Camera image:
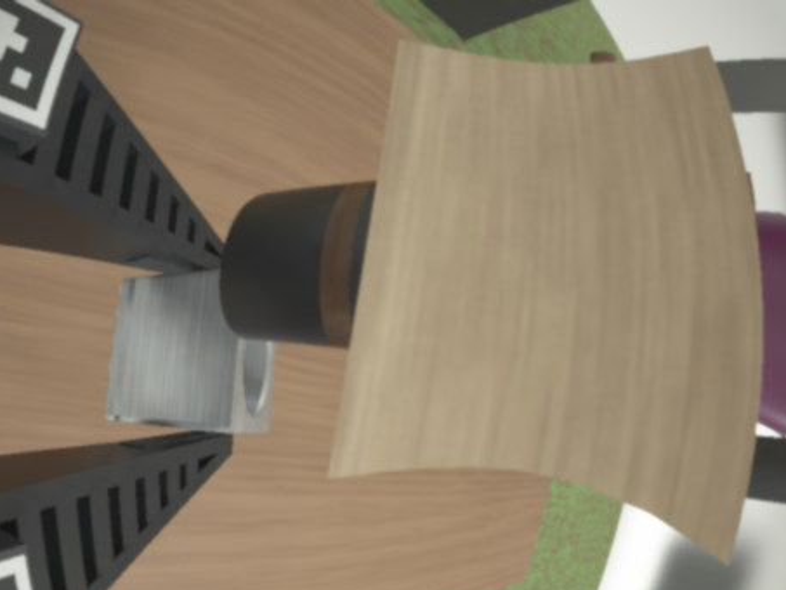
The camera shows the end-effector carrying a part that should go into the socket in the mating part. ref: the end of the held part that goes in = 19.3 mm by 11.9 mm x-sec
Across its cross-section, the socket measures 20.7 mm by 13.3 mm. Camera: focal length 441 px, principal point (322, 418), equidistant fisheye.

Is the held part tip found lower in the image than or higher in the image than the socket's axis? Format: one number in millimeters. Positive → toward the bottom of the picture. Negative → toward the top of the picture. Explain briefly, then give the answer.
Leading end at (252, 264), socket at (258, 357)
Gap along the axis ≈ 7.4 mm
Pushed straight in, it lands at (199, 267)
Its miss has a component of 88.4 px toward the top of the picture
Scale that way ≈ 6.36 px/mm
Offset = 88.4 / 6.36 = 13.9 mm
So: -13.9
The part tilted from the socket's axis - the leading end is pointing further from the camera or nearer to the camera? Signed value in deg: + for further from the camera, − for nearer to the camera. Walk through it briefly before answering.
If it were straight, the part would be seen about 69° from end-on
It's seen about 50° from end-on
Its tail end leans 69 - 50 = 19° nearer to the camera, so its leading end points further from the camera
So: 19
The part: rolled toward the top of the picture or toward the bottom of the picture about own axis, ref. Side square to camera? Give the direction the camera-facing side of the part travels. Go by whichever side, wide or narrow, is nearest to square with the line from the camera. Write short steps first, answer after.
Across its leading end, its midline runs from (238, 334) to (266, 201)
Square to the camera, that would run from (255, 334) to (250, 194)
So it's rolled about 21° toward the top of the picture
So: Up
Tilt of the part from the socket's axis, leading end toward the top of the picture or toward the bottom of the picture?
Up
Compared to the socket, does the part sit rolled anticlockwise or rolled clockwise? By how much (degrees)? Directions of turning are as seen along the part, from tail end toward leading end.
1 deg anticlockwise
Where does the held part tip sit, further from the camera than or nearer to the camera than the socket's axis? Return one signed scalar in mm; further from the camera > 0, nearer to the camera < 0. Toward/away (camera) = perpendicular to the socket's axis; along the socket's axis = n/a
-23.4
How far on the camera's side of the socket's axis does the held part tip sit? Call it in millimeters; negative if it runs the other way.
23.4
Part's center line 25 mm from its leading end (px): (451, 265)
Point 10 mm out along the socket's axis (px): (311, 359)
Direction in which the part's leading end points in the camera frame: [-0.86, -0.17, 0.48]
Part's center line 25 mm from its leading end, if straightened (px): (457, 268)
